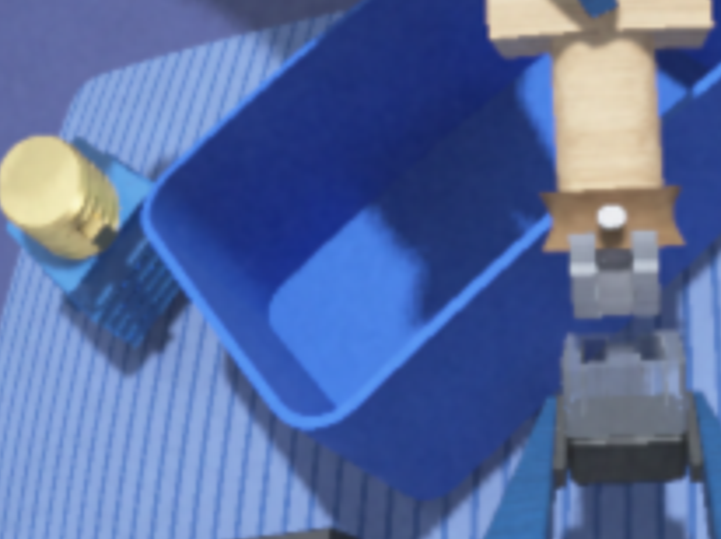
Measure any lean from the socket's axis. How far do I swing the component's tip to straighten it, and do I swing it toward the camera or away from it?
8.0°, away from the camera
